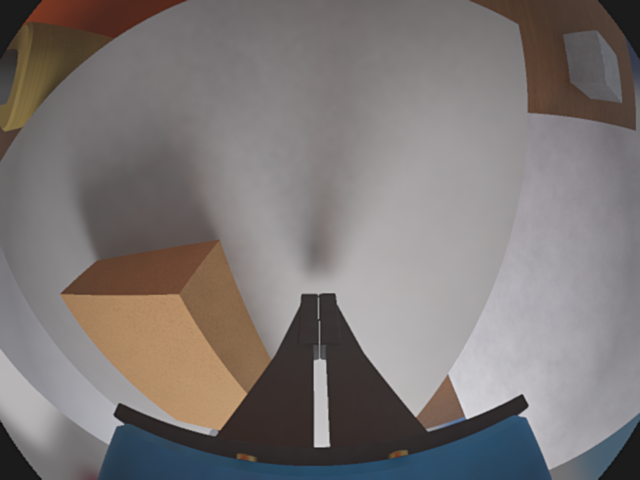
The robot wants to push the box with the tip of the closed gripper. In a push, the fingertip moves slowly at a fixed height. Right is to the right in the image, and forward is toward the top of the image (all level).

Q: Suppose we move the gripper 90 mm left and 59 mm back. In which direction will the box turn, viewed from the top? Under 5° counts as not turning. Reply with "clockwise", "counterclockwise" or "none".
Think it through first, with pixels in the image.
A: The push goes from (318, 301) to (188, 358).
In the image, it goes mostly left.
The center of mass is at (184, 365). Projected to the push's height, it's at (190, 353).
The push's line passes through the center of mass.
Pushing left, through the center of mass, slides it with almost no turn.
Answer: none

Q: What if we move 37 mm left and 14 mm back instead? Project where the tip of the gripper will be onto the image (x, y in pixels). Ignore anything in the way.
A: (245, 321)
